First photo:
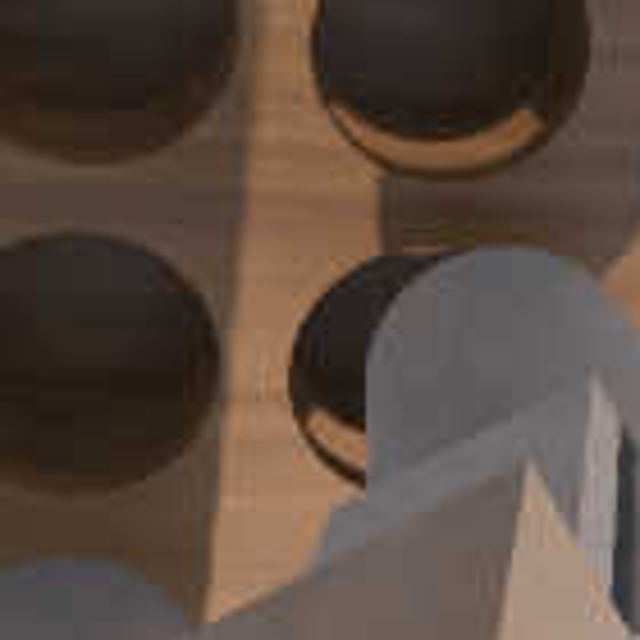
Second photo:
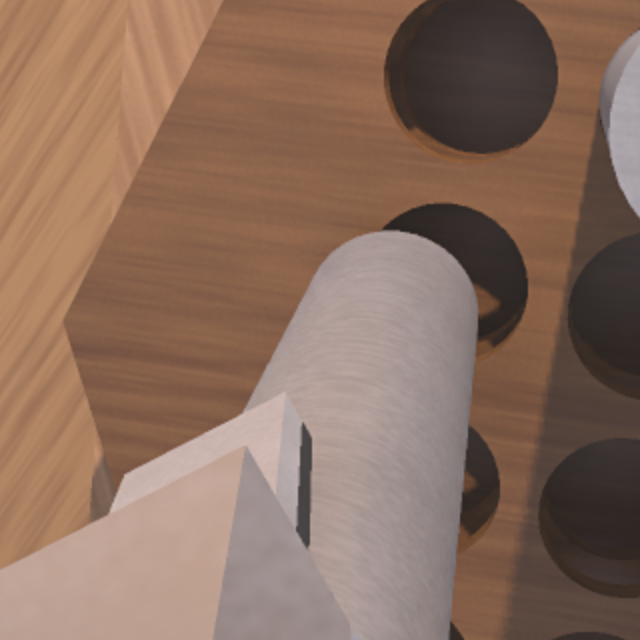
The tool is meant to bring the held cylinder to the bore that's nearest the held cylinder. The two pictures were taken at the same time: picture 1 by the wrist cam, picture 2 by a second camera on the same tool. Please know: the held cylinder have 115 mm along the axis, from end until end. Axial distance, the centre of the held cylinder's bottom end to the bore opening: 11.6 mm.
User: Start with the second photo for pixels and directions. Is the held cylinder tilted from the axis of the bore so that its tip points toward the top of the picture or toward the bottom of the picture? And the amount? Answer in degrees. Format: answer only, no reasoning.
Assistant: up, 7.4 deg

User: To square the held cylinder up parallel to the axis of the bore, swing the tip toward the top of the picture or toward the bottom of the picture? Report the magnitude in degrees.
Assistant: down, 7.4 deg

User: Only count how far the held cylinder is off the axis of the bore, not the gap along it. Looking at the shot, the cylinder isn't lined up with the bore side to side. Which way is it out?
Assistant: Left

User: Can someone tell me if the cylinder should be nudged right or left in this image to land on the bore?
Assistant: It should be nudged right.

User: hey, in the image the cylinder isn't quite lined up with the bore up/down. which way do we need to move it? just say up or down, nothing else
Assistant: up

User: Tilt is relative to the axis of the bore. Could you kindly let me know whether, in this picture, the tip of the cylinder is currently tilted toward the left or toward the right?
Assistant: The tip is tilted toward the left.

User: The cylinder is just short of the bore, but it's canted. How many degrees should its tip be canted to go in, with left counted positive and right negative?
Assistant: -3.0°
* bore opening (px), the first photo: (425, 375)
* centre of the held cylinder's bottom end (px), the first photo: (505, 382)
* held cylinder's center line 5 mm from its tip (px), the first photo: (508, 393)
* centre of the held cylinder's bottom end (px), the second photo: (391, 314)
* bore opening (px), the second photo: (443, 286)
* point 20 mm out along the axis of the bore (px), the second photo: (429, 308)
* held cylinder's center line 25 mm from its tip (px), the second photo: (375, 367)
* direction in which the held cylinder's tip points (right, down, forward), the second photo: [0.13, -0.30, 0.95]
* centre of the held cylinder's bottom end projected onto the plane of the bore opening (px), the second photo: (401, 301)
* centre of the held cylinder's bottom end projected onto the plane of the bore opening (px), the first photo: (491, 345)
